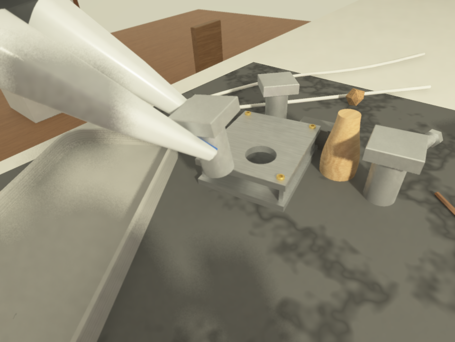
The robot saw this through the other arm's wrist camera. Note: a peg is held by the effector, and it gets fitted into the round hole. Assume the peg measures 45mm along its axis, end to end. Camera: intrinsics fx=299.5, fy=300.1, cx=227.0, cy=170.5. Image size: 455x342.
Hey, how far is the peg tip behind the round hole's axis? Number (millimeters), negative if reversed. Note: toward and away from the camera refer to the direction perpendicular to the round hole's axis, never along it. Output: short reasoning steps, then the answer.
Tip at (218, 167), round hole at (260, 154)
Gap along the axis ≈ 2.9 mm
Pushed straight in, it lands at (219, 171)
Its miss has a component of 15.4 px toward the viewer
Scale that way ≈ 0.86 px/mm
Offset = 15.4 / 0.86 = 17.9 mm
=> -17.9
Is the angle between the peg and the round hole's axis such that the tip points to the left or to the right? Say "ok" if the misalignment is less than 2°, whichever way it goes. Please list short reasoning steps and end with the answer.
Tip at (218, 167)
30 mm back along its center line: (208, 129)
If it were straight, that would be at (215, 128)
The difference has a component of 7.4 px to the left
At about 1.64 px/mm, that's 7.4 / 1.64 = 4.5 mm
Its back end leans asin(4.5 / 30) = 9° that way, so its tip points to the right
=> right
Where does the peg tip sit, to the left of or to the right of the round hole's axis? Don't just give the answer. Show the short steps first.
Tip at (218, 167), round hole at (260, 154)
Gap along the axis ≈ 2.9 mm
Pushed straight in, it lands at (219, 171)
Its miss has a component of 42.0 px to the left
Scale that way ≈ 1.44 px/mm
Offset = 42.0 / 1.44 = 29.2 mm
=> left
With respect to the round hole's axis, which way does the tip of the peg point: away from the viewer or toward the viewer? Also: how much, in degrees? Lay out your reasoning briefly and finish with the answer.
Tip at (218, 167)
30 mm back along its center line: (208, 129)
If it were straight, that would be at (215, 128)
The difference has a component of 0.1 px toward the viewer
At about 0.84 px/mm, that's 0.1 / 0.84 = 0.1 mm
Its back end leans asin(0.1 / 30) = 0° that way
=> 0°
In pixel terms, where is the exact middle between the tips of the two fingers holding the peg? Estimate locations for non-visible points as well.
(214, 143)
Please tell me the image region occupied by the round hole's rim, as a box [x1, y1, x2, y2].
[244, 145, 276, 164]
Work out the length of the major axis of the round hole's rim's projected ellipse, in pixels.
32
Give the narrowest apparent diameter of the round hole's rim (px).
18
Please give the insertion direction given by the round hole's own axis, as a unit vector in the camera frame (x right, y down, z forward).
[0.05, 0.79, 0.62]
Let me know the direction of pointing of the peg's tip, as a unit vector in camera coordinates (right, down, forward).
[0.20, 0.77, 0.61]
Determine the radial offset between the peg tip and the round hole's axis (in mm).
34.3
